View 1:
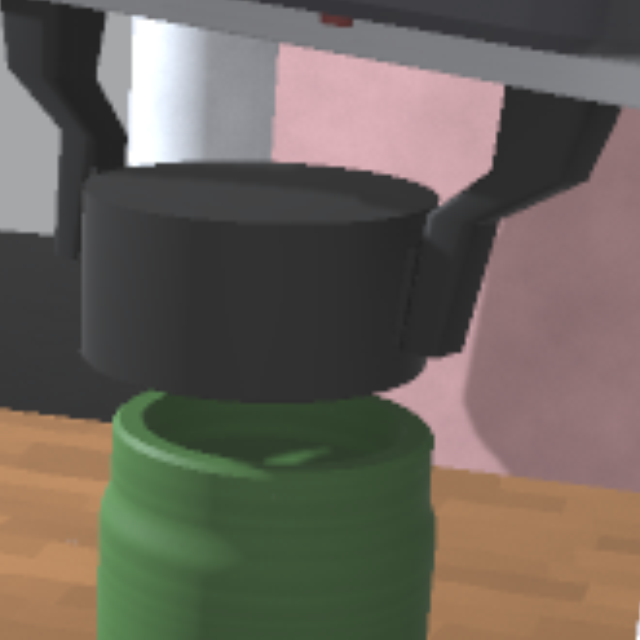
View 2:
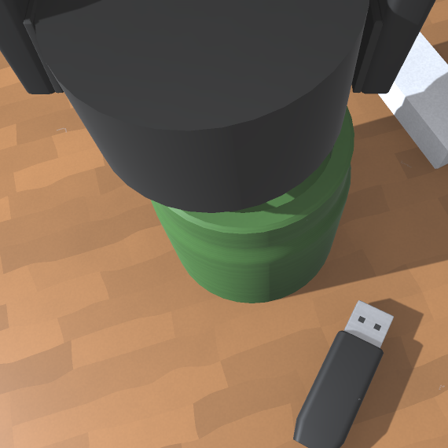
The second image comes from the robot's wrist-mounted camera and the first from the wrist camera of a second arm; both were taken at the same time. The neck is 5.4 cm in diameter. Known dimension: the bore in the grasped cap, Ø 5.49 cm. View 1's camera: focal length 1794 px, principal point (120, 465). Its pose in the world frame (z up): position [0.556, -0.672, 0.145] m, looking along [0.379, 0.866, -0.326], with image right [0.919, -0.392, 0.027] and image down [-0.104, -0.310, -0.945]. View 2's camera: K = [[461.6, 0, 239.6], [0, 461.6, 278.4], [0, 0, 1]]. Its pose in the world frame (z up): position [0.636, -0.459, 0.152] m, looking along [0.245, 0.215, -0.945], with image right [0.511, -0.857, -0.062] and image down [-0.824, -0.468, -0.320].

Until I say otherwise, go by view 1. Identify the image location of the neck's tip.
(272, 420)
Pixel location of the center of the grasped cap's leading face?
(252, 354)
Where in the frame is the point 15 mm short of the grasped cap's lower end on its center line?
(256, 267)
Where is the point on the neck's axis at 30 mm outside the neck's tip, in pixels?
(282, 245)
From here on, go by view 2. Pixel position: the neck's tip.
(245, 132)
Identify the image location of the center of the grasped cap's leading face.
(217, 99)
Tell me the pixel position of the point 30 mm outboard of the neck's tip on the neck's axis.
(236, 33)
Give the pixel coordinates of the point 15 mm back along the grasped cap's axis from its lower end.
(208, 48)
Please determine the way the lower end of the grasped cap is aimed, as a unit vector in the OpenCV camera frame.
[0.07, 0.32, 0.94]
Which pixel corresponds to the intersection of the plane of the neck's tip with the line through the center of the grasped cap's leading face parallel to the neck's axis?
(222, 127)
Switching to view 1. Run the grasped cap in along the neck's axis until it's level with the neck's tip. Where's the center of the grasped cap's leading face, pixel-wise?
(249, 411)
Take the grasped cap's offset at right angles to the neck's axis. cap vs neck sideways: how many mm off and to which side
4 mm, left
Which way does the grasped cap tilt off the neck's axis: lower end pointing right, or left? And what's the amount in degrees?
0°
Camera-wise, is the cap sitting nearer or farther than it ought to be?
farther
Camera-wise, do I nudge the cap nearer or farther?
nearer
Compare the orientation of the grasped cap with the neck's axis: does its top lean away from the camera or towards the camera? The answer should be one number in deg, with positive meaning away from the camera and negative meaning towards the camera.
0
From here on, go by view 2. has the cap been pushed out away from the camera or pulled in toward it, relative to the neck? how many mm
pushed out away from the camera, 2 mm
